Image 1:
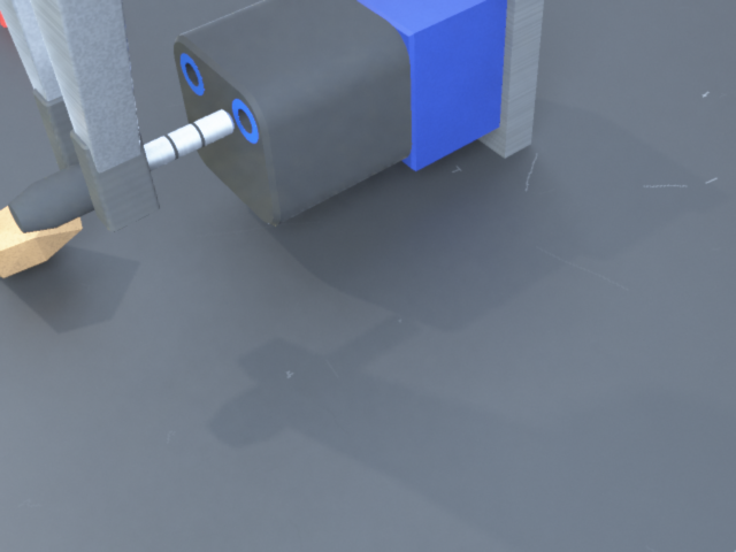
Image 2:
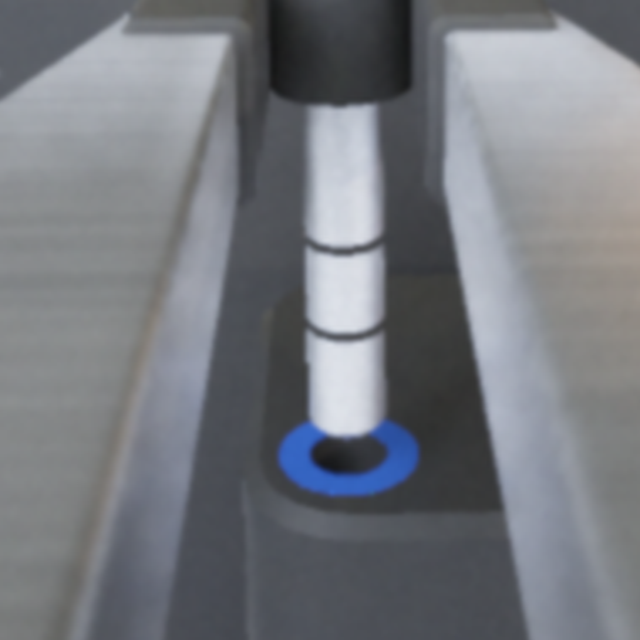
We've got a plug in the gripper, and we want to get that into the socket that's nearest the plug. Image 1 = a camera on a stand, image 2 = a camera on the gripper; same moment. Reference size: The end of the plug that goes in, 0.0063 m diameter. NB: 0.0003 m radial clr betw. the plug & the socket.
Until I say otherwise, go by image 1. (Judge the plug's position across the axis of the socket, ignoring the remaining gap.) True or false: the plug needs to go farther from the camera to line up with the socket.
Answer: True
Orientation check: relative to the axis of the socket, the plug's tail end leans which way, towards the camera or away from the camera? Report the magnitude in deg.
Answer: 0 degrees
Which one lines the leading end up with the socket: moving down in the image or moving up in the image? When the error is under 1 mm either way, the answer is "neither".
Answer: Down
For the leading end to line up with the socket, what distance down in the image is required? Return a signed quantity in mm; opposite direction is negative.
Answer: 2
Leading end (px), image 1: [229, 120]
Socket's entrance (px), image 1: [245, 121]
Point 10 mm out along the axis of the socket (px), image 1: [211, 136]
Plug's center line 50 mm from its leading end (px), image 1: [45, 205]
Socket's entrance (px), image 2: [348, 453]
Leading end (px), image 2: [348, 423]
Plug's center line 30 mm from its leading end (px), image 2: [341, 83]
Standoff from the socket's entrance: 4 mm
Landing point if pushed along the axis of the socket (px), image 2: [348, 469]
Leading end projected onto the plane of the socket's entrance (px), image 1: [244, 113]
